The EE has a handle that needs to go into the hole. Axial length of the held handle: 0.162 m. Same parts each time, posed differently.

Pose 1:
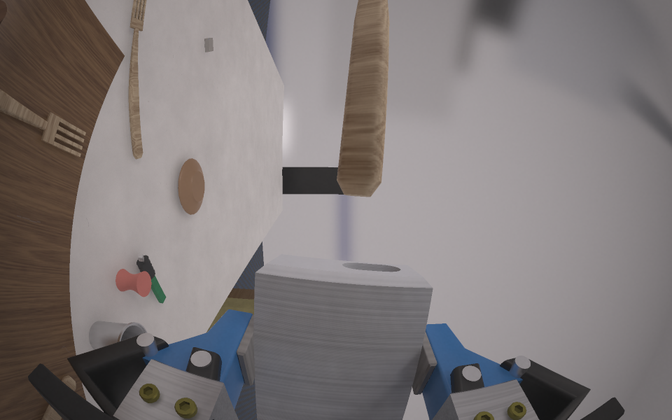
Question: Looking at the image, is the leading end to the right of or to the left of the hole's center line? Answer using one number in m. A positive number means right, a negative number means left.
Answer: -0.0057
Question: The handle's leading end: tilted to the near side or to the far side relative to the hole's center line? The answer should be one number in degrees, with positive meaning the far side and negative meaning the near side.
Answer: -1
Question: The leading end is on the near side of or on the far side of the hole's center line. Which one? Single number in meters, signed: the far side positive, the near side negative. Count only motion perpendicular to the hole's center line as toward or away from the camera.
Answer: +0.0034
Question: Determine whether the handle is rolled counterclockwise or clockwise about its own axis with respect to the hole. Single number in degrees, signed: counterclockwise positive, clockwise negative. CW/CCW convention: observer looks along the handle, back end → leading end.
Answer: -26
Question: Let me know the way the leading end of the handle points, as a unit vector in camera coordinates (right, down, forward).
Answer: [-0.11, 0.99, -0.06]

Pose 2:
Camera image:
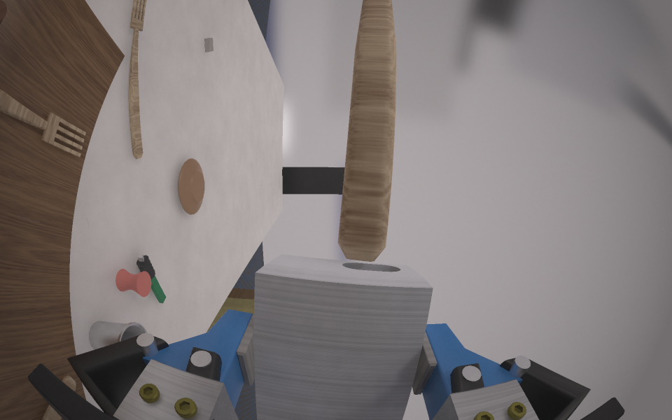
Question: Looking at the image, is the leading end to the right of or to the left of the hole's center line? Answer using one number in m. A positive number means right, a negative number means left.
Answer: -0.0033
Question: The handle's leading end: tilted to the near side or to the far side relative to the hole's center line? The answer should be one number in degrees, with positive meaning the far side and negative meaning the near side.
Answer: +1
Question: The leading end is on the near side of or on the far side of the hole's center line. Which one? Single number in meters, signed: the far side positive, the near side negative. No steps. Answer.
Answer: +0.0012
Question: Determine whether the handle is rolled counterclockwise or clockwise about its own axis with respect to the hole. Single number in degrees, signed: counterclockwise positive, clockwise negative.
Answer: -8
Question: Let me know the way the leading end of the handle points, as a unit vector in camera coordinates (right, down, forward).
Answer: [-0.09, 1.00, -0.02]

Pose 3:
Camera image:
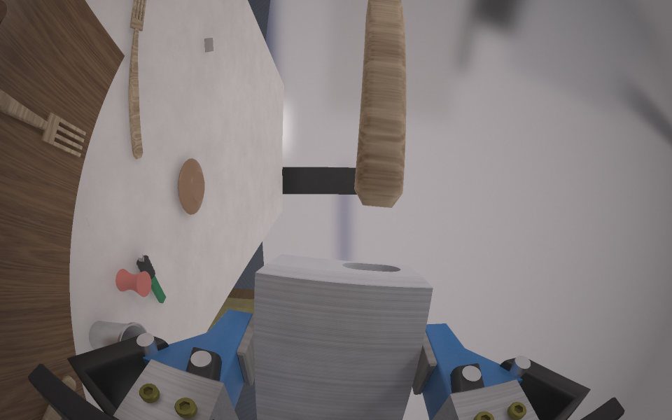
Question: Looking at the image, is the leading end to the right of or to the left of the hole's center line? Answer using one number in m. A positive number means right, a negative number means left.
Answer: 0.0000
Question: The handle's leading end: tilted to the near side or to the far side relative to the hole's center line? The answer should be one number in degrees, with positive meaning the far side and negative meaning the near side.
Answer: 0
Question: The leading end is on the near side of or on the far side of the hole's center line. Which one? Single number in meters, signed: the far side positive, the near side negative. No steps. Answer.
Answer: 0.0000
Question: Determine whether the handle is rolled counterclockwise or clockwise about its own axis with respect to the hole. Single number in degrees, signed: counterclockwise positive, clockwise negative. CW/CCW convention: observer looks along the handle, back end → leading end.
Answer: 0
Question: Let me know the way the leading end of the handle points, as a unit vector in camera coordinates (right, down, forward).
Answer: [-0.09, 1.00, -0.04]
